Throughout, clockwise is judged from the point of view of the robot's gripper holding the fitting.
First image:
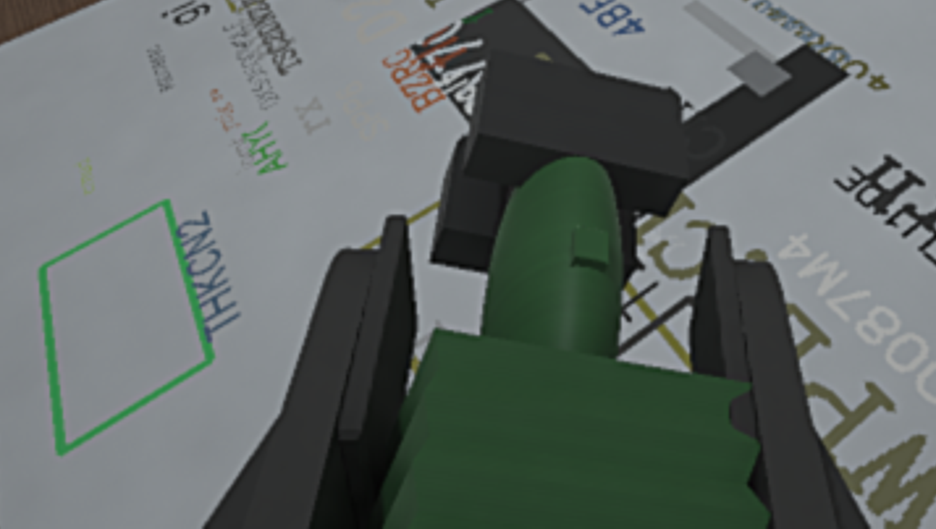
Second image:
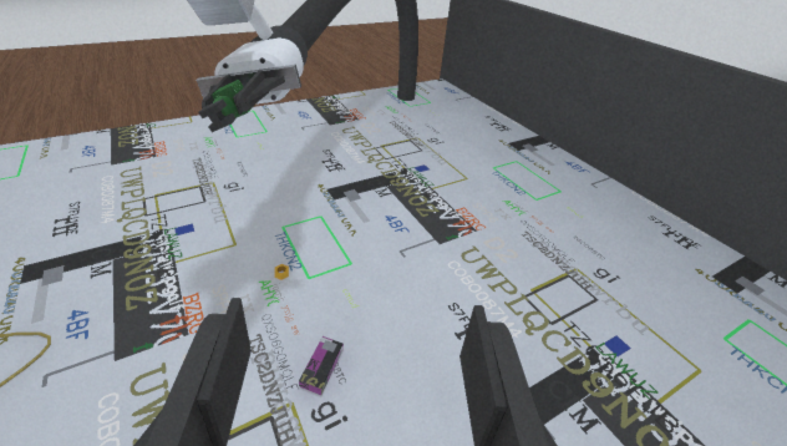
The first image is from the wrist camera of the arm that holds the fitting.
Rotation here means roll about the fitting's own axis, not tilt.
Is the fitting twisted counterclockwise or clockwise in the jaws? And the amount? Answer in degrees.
clockwise, 15.4°
